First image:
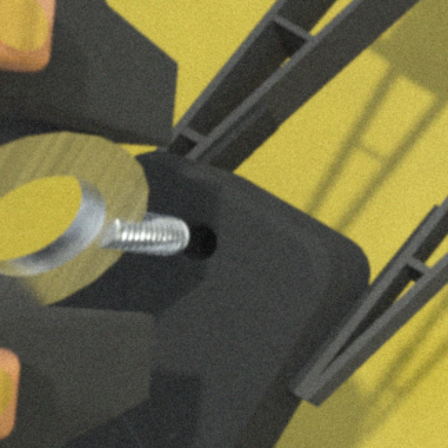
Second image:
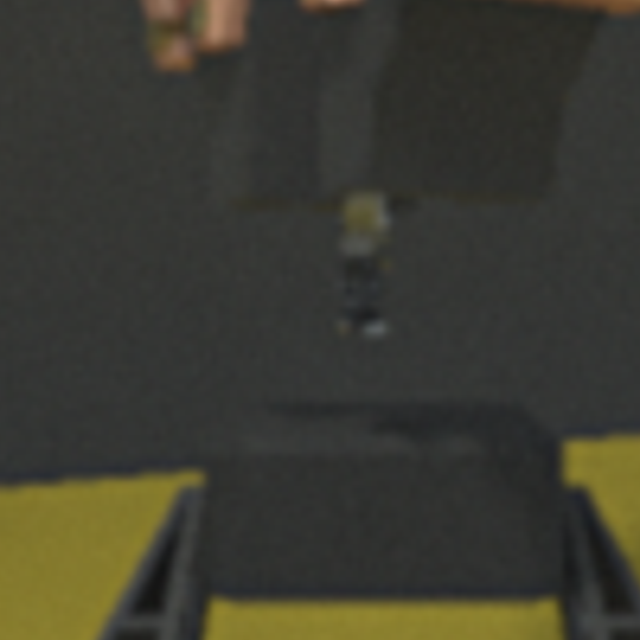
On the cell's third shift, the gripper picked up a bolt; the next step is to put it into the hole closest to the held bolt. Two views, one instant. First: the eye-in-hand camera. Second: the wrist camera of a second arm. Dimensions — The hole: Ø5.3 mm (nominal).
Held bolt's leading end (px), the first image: (171, 236)
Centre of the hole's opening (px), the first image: (196, 242)
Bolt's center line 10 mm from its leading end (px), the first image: (99, 227)
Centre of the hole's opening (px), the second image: (396, 428)
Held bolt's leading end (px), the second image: (361, 328)
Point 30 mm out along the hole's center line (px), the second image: (396, 124)
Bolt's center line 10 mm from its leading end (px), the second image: (364, 226)
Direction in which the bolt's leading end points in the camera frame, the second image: [-0.02, 1.00, 0.09]
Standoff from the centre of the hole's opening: 10 mm
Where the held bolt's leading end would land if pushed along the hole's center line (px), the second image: (361, 430)
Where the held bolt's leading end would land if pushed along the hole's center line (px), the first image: (223, 242)
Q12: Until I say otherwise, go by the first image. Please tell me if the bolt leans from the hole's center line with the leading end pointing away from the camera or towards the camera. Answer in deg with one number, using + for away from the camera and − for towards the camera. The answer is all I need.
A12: -1
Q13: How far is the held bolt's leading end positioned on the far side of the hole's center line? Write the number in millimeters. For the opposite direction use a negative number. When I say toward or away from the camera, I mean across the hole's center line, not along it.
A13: -4
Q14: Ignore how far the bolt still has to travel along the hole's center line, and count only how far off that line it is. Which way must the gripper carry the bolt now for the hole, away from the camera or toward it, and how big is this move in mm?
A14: Away from the camera, 4 mm.
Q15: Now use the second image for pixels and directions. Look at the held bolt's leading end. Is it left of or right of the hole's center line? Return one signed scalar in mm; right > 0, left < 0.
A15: -3
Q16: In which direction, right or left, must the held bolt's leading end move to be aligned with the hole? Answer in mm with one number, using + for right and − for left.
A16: 3
